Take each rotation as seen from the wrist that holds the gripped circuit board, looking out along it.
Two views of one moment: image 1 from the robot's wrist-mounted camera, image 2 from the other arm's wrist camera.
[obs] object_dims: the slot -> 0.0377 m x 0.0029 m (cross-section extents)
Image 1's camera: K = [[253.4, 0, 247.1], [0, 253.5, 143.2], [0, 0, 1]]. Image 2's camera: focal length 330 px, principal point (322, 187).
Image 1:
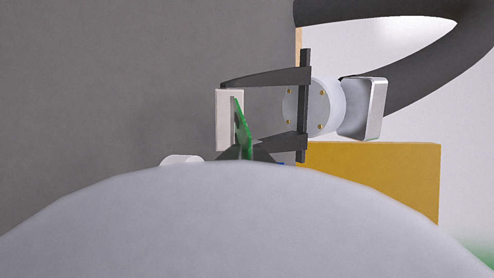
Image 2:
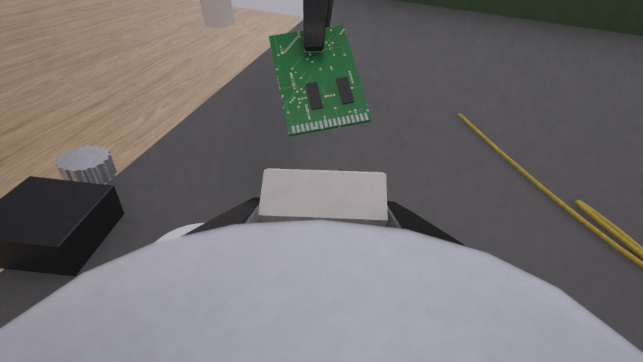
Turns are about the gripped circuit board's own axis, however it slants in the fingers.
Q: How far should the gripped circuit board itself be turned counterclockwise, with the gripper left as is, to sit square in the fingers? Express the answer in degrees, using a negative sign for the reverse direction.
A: -1

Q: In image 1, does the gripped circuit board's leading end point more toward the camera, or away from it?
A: Away
